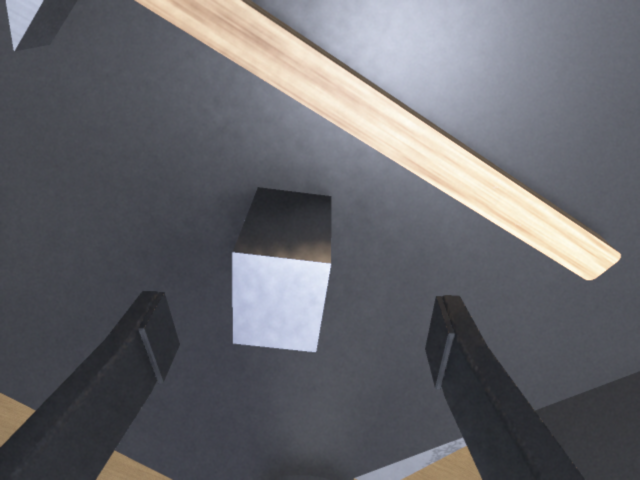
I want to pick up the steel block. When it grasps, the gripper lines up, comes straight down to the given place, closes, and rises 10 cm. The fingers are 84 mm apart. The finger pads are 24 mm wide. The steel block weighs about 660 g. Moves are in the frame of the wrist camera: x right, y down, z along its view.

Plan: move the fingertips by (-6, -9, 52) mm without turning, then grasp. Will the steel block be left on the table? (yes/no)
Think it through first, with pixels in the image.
Open fingertips: (202, 275) and (384, 278)
Their height above the table: 23 mm
Way in: clear.
The fingers overlap it by 30 mm from their tips.
Width at the pads: 35 mm
Once gripped, the pads press on it head-on.
Weight: about 660 g
Center of mass: (285, 265), 10 mm horizontally from the middle of where it's gripped
The pads can hold that.
Answer: no
